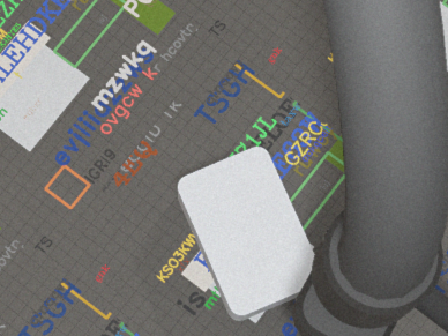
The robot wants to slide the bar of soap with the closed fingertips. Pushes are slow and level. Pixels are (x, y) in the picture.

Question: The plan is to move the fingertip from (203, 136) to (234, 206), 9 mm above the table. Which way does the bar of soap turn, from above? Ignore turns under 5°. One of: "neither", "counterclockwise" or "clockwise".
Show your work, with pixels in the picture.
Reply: In the picture, it goes mostly down.
The center of mass is at (248, 234).
The push's line passes through the center of mass.
Pushing down, through the center of mass, slides it with almost no turn.
Answer: neither
